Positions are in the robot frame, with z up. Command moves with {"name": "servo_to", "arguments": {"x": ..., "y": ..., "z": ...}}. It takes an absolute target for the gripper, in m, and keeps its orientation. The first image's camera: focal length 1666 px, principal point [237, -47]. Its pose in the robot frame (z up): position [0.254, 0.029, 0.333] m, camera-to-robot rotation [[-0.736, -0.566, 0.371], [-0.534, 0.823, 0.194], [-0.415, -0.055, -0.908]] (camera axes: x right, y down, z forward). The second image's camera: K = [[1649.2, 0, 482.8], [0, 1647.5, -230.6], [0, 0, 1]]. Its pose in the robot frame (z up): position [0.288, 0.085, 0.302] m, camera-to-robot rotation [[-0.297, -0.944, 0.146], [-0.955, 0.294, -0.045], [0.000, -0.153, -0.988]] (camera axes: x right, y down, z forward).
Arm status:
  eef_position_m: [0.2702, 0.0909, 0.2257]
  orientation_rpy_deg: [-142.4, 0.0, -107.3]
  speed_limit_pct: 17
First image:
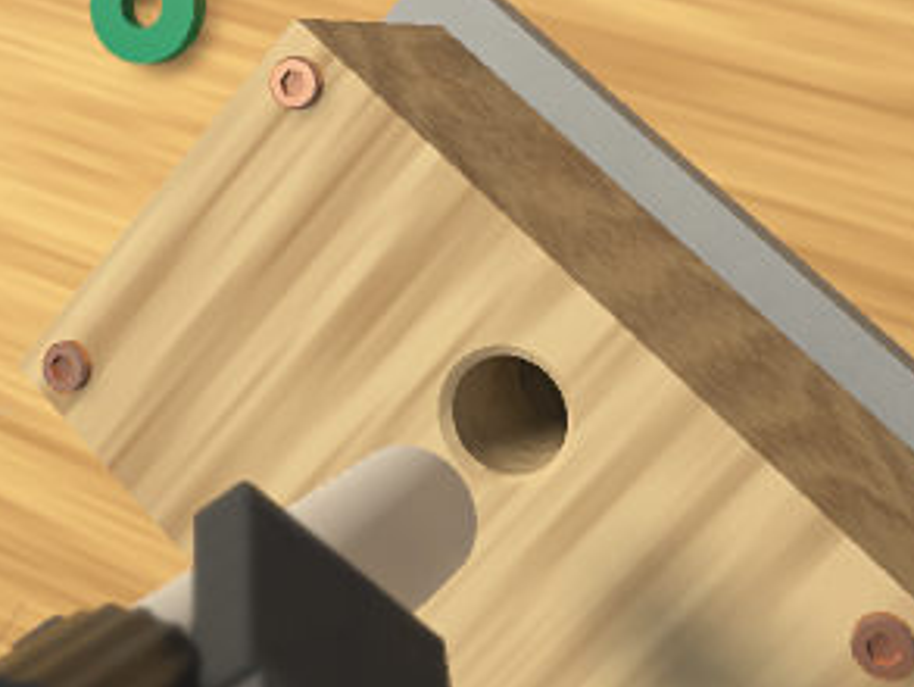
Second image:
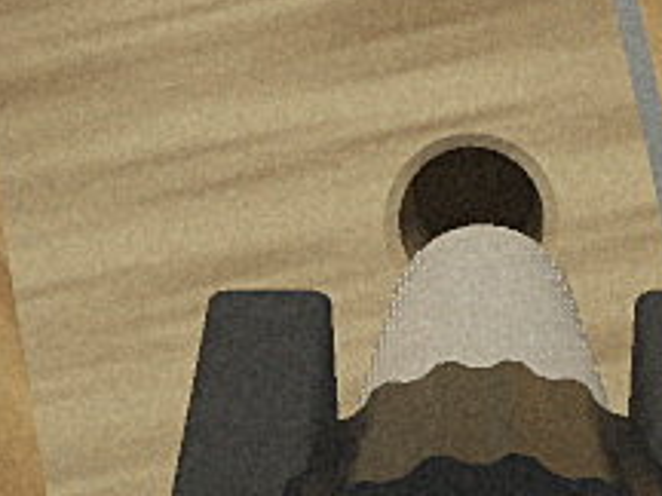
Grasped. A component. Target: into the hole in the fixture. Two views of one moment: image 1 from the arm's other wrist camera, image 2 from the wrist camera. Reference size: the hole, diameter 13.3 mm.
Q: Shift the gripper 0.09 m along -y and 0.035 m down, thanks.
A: {"name": "servo_to", "arguments": {"x": 0.2702, "y": 0.0009, "z": 0.1907}}

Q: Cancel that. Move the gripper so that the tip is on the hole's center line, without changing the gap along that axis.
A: {"name": "servo_to", "arguments": {"x": 0.2723, "y": 0.0914, "z": 0.2257}}

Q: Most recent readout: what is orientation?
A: [-142.4, 0.0, -107.3]
